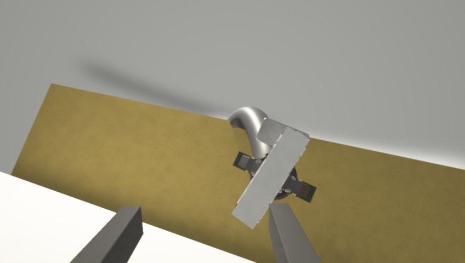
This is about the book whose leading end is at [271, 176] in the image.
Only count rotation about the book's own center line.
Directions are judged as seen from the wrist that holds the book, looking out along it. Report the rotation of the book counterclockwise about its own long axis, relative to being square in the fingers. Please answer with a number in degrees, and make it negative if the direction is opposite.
8
